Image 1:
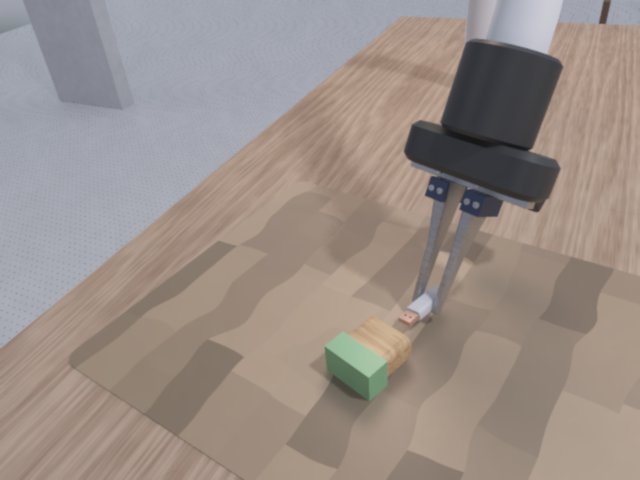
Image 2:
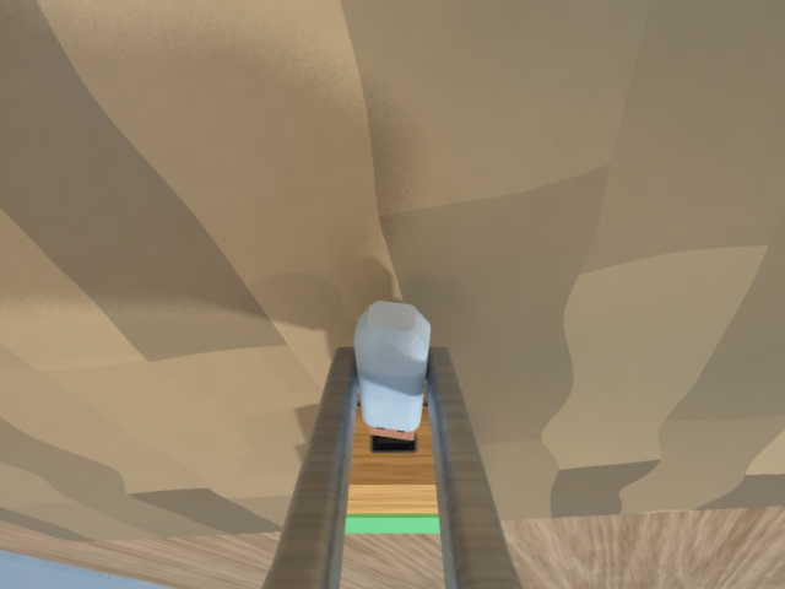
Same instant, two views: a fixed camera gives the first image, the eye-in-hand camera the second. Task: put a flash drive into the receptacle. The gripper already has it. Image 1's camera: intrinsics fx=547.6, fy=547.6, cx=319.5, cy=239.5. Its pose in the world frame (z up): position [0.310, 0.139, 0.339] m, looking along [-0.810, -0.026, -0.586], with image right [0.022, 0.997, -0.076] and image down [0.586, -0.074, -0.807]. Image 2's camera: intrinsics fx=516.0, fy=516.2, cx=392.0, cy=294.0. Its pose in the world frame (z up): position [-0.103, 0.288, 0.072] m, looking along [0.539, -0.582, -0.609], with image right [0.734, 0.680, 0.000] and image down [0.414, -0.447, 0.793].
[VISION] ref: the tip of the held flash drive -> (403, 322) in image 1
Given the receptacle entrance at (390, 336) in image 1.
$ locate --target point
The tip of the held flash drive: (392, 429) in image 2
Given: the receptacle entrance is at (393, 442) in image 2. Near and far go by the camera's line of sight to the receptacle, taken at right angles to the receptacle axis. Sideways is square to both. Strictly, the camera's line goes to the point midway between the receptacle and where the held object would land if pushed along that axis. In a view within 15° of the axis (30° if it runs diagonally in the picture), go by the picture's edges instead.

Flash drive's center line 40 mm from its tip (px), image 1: (433, 297)
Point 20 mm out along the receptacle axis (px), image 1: (405, 323)
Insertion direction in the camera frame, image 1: [-0.72, 0.45, -0.53]
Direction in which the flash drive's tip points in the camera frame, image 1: [-0.72, 0.45, -0.53]
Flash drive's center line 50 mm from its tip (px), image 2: (392, 325)
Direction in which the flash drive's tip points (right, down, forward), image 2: [0.00, 0.61, 0.79]
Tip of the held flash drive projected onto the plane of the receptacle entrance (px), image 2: (392, 453)
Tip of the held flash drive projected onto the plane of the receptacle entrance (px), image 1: (389, 333)
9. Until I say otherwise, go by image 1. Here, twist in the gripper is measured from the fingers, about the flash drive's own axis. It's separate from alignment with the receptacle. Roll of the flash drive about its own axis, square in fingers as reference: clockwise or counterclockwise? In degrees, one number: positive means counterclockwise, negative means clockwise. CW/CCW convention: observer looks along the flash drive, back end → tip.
-8.7
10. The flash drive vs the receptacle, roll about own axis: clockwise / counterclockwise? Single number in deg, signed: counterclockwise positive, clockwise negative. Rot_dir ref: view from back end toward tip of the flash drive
-8.7
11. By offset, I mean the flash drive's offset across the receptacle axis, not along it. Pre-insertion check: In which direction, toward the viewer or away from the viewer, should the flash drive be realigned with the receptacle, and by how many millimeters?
Away from the viewer, 3 mm
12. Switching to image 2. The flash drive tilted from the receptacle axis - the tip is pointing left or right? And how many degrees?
0.0 degrees
